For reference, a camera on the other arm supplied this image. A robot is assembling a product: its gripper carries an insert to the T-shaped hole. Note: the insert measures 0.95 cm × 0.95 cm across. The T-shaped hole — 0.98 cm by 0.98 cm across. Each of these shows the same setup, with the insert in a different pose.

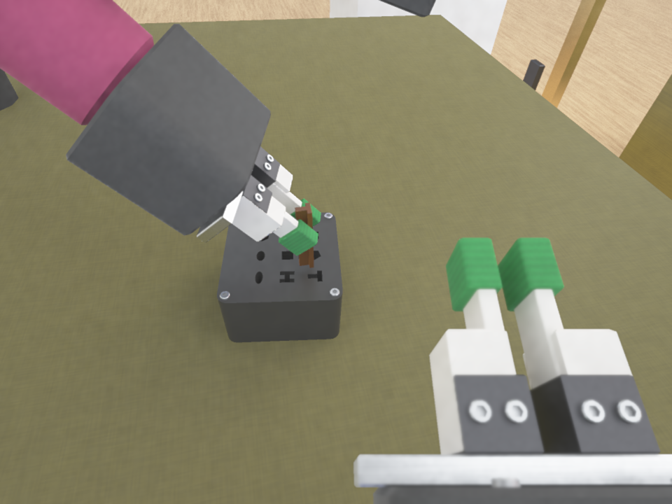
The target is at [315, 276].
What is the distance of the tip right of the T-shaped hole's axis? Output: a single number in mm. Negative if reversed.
-6.0
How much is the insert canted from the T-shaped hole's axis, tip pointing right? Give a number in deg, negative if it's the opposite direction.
1
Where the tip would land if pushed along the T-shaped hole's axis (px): [306, 268]

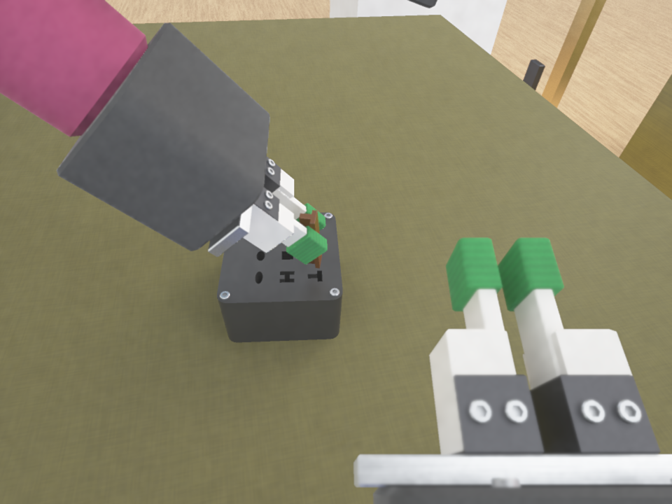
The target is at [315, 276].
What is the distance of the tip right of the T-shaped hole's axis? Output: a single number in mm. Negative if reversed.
-0.8
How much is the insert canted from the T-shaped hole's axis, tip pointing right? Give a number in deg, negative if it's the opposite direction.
4
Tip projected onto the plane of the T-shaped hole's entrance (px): [313, 272]

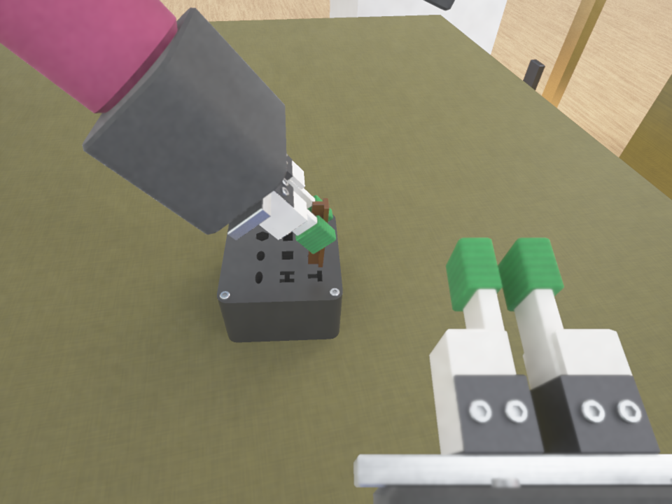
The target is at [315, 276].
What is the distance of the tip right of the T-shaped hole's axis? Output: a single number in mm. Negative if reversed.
0.0
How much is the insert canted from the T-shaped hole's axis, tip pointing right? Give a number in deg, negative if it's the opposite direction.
-3
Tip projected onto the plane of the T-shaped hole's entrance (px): [315, 273]

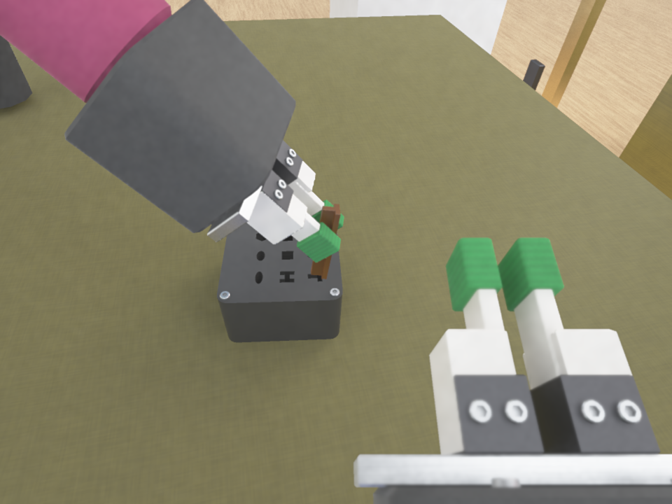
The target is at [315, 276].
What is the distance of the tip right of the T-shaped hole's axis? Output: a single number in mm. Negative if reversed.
2.2
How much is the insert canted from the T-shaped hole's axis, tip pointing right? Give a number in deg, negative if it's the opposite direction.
-7
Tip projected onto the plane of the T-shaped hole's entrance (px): [318, 294]

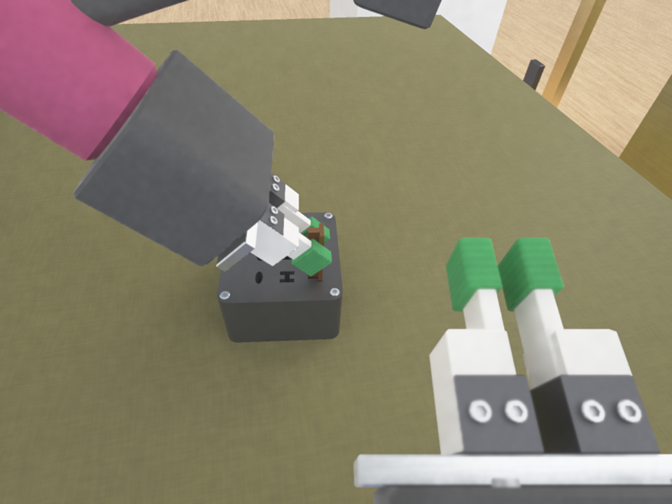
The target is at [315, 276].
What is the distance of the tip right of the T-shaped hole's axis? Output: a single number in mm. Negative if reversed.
0.0
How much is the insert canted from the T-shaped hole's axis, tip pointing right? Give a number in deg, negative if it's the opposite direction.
-1
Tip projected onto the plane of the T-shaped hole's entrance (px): [315, 275]

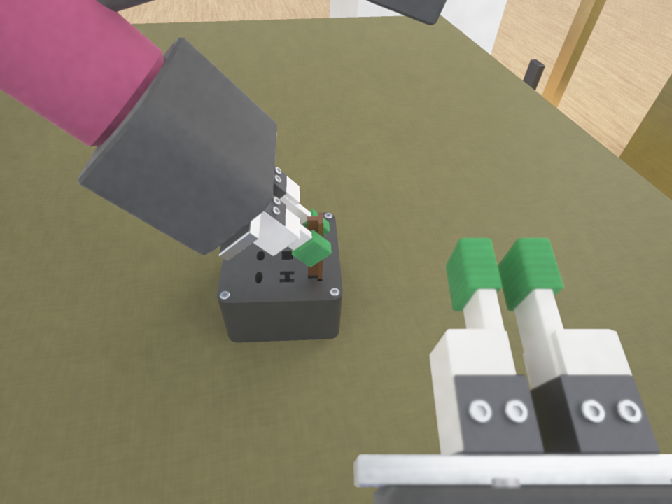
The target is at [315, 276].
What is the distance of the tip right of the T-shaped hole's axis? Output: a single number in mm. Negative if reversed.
0.0
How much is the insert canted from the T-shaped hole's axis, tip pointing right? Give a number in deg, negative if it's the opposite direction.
0
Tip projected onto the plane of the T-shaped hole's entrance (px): [315, 276]

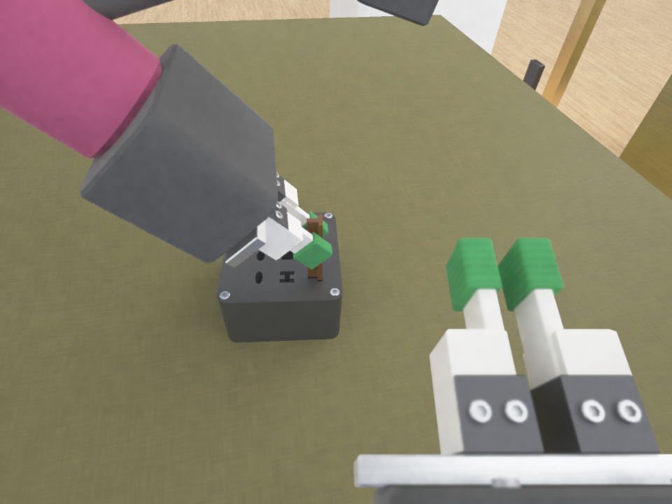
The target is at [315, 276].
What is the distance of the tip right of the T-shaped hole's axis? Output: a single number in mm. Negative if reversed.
-0.1
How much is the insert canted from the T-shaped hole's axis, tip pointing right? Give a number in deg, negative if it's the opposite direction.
0
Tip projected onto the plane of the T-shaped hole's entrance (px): [314, 276]

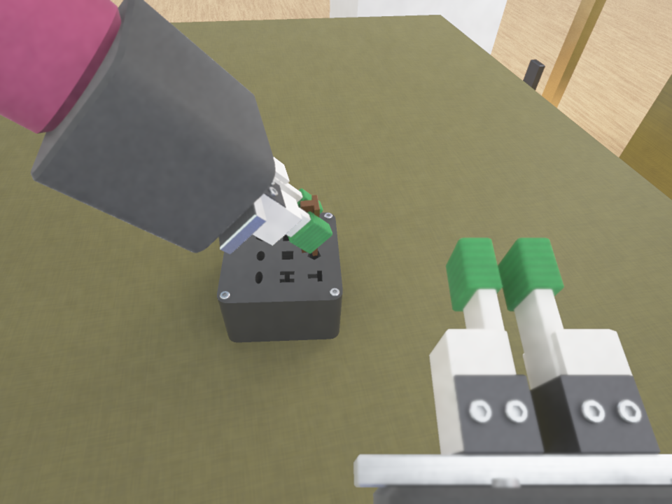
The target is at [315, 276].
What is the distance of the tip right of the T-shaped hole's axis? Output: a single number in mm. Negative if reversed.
-3.9
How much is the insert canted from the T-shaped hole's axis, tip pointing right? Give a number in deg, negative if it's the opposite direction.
-1
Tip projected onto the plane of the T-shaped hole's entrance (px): [309, 277]
